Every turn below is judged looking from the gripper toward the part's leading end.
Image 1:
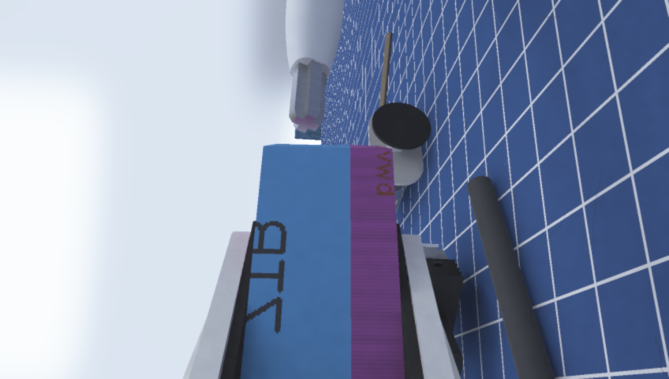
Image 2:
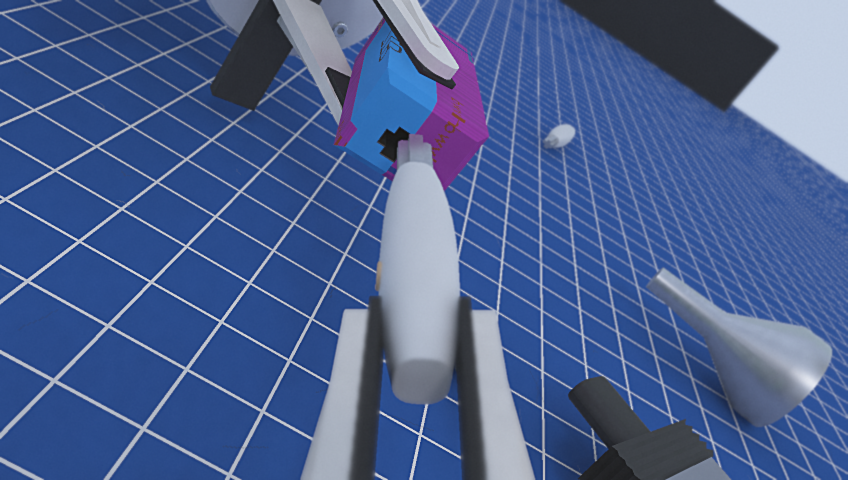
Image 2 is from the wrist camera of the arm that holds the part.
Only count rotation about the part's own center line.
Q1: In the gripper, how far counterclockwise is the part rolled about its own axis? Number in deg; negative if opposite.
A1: -6.7

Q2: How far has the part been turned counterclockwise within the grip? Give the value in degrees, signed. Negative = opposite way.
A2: -6.7
